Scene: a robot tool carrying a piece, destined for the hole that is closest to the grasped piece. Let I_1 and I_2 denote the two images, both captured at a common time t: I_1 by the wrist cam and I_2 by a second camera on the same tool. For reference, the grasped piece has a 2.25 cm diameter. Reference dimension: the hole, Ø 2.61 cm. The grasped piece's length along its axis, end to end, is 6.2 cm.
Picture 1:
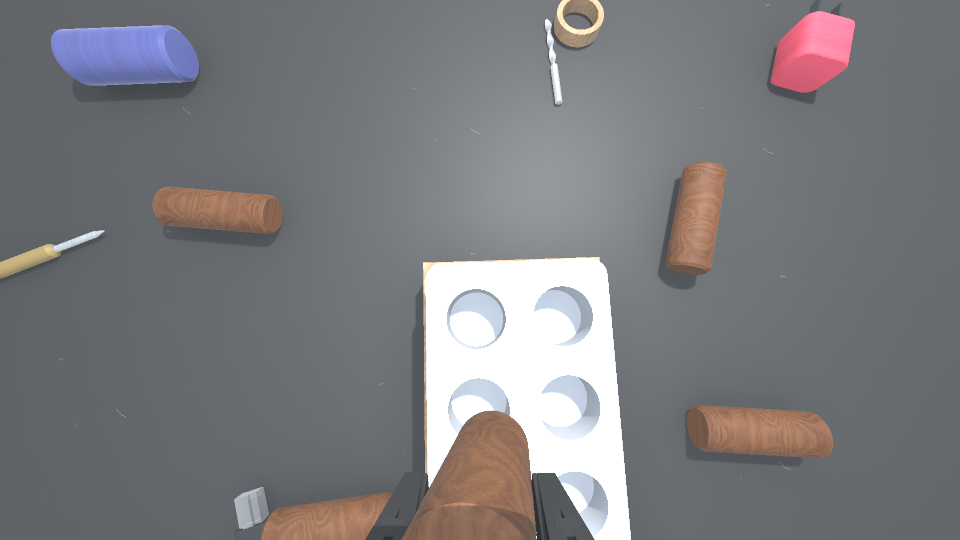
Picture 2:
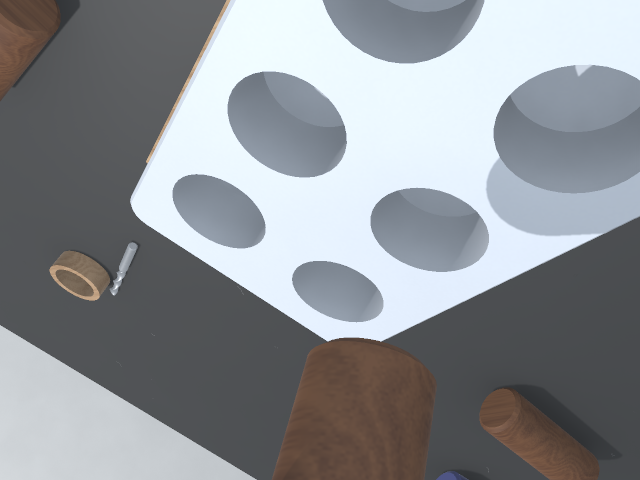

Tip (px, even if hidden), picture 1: [492, 446]
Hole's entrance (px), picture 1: [478, 410]
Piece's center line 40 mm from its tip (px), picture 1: [478, 513]
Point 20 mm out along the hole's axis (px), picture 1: [478, 423]
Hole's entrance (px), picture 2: [427, 232]
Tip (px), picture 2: [372, 365]
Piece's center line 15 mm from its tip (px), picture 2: [354, 451]
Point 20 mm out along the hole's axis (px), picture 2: [406, 304]
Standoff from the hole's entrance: 37.3 mm
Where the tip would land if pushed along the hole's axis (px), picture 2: [419, 216]
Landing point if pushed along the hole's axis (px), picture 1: [489, 415]
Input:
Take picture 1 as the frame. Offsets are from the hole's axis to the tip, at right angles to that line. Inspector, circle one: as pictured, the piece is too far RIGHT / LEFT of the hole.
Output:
Right
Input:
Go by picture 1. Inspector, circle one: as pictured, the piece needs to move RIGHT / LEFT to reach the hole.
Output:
Left
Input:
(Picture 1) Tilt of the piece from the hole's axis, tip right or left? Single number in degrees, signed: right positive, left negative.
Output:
6
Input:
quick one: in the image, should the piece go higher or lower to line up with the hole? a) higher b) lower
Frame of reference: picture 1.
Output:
a
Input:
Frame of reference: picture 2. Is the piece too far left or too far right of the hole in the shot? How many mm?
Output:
Left, 2.6 mm
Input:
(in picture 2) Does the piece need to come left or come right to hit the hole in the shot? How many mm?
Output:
Right, 2.6 mm
